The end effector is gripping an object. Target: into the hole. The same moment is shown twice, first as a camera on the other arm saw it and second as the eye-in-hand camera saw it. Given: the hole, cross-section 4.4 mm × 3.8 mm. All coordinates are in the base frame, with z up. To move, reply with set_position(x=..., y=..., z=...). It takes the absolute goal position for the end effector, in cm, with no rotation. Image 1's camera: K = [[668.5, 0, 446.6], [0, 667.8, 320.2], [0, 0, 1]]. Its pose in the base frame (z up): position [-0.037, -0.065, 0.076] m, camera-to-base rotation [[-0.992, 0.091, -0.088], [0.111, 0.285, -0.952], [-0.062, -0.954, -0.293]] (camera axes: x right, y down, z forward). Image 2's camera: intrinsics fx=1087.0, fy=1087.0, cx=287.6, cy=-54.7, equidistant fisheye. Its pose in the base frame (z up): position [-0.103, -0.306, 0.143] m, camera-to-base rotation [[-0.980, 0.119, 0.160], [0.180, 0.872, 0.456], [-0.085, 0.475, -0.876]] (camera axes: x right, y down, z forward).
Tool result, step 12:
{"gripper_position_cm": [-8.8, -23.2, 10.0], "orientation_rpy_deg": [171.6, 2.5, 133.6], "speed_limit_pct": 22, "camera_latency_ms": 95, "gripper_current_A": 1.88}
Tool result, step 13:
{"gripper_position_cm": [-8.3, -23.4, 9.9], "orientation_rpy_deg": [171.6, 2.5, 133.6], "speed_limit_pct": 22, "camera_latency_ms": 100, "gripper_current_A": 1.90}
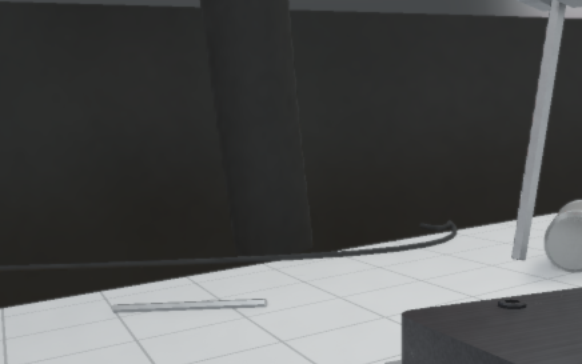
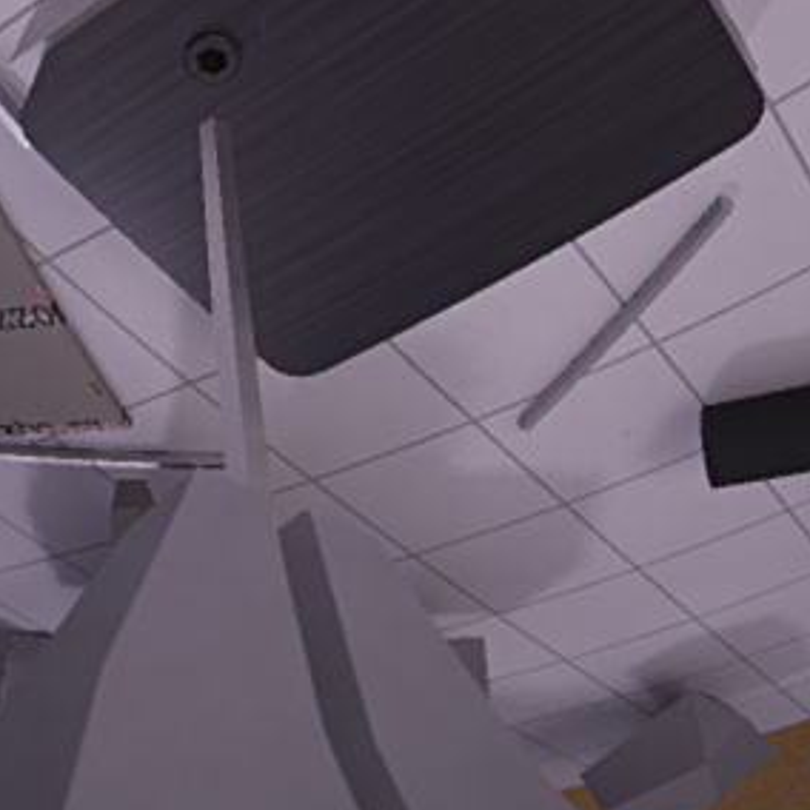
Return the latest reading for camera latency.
100 ms
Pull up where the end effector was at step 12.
[-8.8, -23.2, 10.0]
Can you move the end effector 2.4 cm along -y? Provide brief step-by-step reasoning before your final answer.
Now at [-8.3, -23.4, 9.9]
Move by [0.0, -2.4, 0.0]
x: -8.3 + 0.0 = -8.3
y: -23.4 - 2.4 = -25.8
z: 9.9 + 0.0 = 9.9
Answer: set_position(x=-8.3, y=-25.8, z=9.9)
